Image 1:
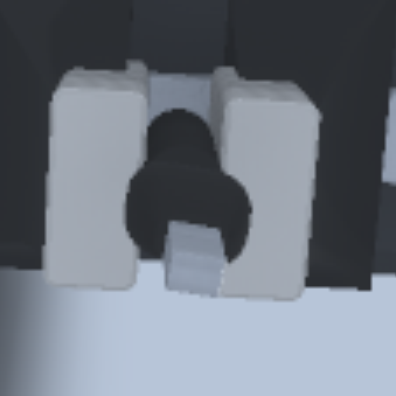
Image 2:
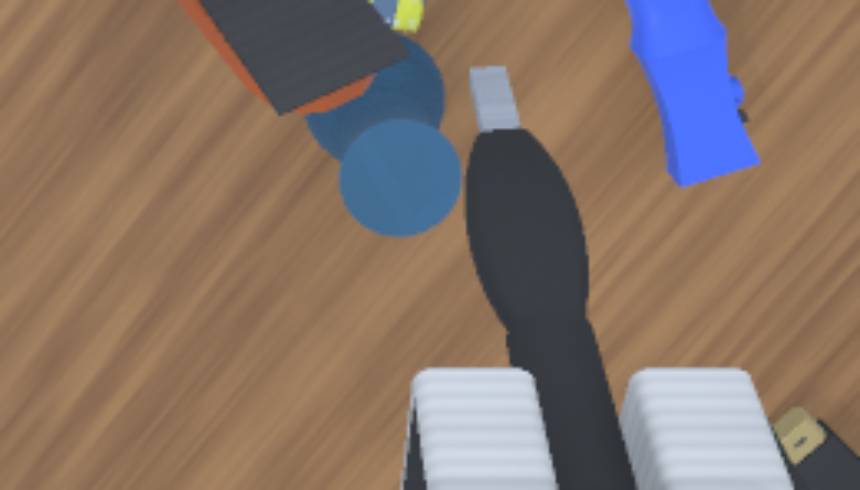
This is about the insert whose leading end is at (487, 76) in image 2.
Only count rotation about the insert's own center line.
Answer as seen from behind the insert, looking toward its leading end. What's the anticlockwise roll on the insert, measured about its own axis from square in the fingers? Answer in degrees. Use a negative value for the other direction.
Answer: 6

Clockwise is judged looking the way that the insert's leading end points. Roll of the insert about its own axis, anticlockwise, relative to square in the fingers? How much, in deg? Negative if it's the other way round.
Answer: 6

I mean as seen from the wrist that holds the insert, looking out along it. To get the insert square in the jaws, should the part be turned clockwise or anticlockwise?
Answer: Clockwise
